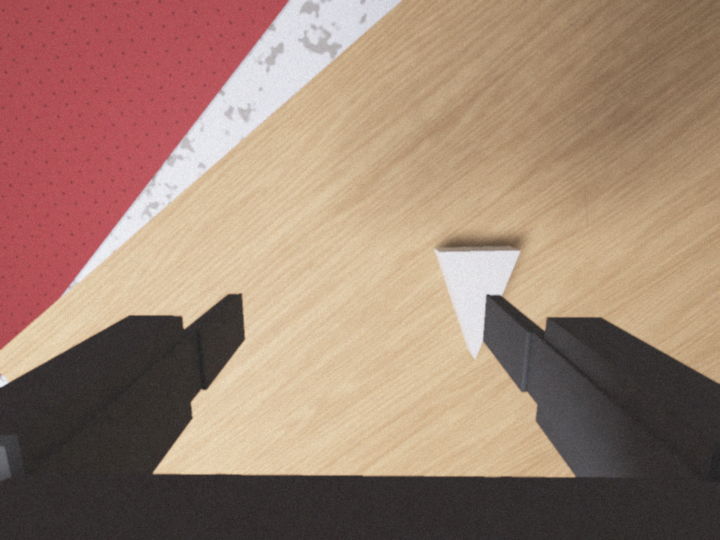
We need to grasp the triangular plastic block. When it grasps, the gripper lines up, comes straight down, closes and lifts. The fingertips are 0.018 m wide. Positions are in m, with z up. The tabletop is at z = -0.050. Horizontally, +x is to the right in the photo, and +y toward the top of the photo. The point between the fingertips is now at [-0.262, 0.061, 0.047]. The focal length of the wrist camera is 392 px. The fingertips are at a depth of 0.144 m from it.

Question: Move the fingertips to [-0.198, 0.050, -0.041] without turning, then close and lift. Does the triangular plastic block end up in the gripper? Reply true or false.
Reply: true

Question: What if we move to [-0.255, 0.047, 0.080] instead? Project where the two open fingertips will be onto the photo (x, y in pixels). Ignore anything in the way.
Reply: [239, 397] and [537, 399]

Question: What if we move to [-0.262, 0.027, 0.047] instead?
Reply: [249, 399] and [477, 400]

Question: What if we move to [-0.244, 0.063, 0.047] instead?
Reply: [293, 310] and [534, 311]

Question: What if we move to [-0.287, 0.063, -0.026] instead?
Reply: [237, 268] and [397, 268]

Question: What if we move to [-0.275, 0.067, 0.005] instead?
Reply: [243, 274] and [430, 275]

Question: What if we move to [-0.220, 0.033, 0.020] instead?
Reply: [358, 356] and [554, 357]

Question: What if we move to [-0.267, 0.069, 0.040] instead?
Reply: [233, 290] and [464, 290]

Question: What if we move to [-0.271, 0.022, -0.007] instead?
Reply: [262, 353] and [430, 354]
